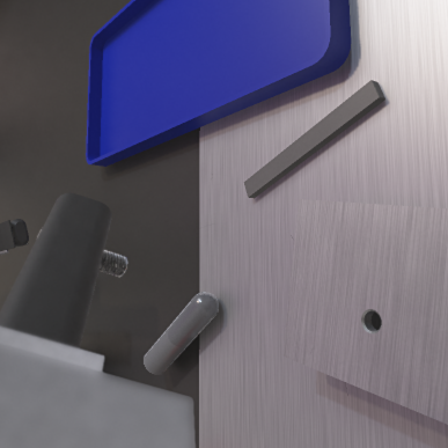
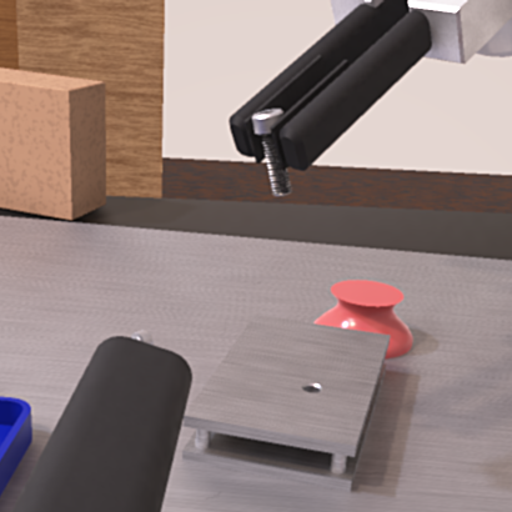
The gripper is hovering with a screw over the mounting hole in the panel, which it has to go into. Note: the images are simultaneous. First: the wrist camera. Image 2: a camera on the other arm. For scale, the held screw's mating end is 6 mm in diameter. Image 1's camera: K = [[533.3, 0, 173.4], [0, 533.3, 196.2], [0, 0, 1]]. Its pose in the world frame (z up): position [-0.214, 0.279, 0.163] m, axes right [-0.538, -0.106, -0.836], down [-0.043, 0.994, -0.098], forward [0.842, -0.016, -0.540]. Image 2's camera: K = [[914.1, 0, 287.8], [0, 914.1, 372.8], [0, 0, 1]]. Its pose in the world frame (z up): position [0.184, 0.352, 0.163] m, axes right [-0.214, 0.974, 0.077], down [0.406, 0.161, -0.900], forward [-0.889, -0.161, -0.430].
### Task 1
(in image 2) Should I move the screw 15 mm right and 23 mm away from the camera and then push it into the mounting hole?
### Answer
Not yet. Swing the screw's rear end 15° right, pivoting on its tip. Then make that move, and push it straight in.
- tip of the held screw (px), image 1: [122, 267]
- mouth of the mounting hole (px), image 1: [371, 321]
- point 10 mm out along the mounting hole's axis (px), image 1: [350, 322]
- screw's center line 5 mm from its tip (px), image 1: [106, 261]
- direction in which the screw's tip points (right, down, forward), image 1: [0.81, 0.35, 0.47]
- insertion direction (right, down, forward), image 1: [0.84, 0.10, 0.54]
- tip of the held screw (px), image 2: [282, 193]
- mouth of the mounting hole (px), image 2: [312, 388]
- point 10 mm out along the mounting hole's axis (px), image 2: [314, 363]
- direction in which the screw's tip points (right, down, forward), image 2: [0.18, 0.89, 0.42]
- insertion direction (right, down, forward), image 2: [-0.08, 0.90, 0.43]
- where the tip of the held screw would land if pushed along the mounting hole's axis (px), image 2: [265, 414]
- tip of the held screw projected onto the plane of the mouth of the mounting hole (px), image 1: [313, 272]

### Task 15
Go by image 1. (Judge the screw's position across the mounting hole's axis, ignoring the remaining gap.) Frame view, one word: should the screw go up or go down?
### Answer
down

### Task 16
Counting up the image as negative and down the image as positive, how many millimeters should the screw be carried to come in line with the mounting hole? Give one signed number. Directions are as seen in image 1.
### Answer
+16 mm
